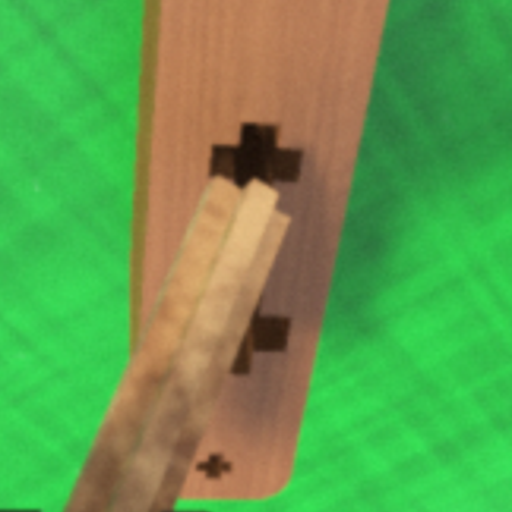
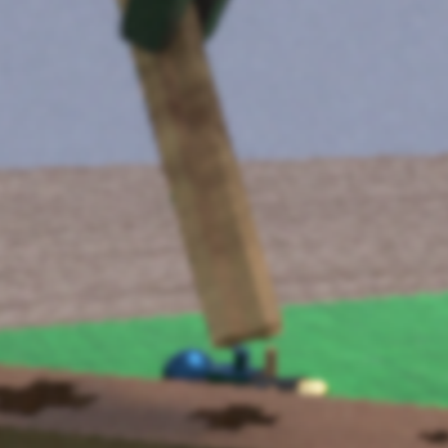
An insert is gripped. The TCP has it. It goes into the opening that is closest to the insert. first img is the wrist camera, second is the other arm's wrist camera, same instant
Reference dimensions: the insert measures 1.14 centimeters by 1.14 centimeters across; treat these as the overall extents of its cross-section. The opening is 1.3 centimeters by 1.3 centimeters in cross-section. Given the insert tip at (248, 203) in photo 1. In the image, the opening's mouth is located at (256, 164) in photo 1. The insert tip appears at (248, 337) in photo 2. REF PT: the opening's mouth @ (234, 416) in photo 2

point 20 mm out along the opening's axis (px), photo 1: (268, 247)
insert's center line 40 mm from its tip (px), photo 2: (179, 93)
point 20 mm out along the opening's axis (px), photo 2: (234, 288)
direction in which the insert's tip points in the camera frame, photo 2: [0.29, 0.95, -0.13]
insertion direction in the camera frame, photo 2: [-0.06, 0.95, 0.30]
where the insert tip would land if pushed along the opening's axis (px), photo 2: (247, 413)
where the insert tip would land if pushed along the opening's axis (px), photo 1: (241, 155)
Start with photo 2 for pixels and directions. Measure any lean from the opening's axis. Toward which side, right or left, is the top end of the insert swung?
left
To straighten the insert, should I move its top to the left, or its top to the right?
Top to the right
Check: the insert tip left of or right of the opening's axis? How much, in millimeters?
right, 2.0 mm
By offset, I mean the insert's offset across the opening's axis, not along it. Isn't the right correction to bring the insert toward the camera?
Yes
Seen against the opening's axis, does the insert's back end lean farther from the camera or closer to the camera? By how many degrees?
farther, 28°
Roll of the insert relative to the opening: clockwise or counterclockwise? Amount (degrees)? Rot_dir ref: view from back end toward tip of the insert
clockwise, 22°
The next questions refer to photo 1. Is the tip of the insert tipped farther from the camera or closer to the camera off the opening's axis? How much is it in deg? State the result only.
closer, 19°
